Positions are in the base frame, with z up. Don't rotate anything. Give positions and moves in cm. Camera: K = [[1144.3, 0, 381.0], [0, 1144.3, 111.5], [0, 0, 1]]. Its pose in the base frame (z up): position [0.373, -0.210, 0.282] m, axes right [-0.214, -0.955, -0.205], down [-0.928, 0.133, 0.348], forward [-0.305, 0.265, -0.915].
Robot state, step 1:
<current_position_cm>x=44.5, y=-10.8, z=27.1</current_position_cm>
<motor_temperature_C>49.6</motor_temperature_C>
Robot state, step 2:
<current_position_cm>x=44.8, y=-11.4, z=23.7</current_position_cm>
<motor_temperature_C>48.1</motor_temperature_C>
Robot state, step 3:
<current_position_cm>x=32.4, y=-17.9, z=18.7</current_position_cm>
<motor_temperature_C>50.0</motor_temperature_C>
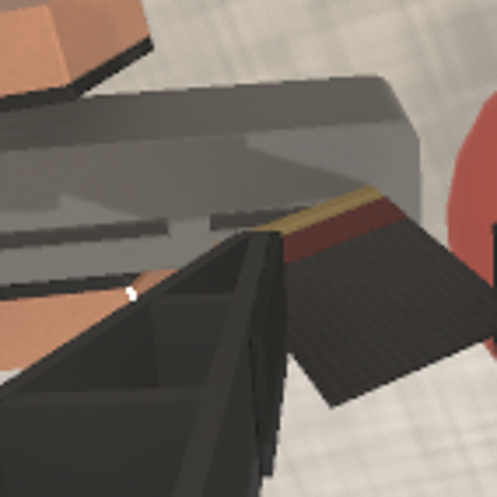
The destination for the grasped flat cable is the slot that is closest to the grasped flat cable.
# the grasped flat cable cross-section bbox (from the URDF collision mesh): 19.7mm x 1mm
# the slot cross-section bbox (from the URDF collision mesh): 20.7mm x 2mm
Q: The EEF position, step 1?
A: x=44.5, y=-10.8, z=27.1

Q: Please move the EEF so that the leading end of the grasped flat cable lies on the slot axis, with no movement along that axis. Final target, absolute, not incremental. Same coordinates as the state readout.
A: x=32.3, y=-17.9, z=18.7
